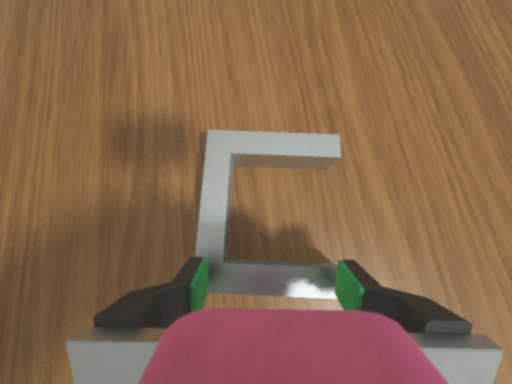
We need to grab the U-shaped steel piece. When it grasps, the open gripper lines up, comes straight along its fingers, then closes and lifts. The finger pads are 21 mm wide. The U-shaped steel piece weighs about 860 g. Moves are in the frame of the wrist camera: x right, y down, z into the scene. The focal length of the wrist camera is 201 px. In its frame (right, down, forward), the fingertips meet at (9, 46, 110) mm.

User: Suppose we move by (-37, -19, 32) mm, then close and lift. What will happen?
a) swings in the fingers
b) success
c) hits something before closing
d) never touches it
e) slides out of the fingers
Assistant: b

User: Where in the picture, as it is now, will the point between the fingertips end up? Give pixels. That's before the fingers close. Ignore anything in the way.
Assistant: (215, 229)

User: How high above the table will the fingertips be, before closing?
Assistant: 9 mm

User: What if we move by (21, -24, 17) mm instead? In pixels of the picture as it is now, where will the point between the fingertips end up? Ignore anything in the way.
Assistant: (302, 226)

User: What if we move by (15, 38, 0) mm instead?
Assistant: (299, 344)

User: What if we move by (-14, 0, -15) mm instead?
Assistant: (244, 288)
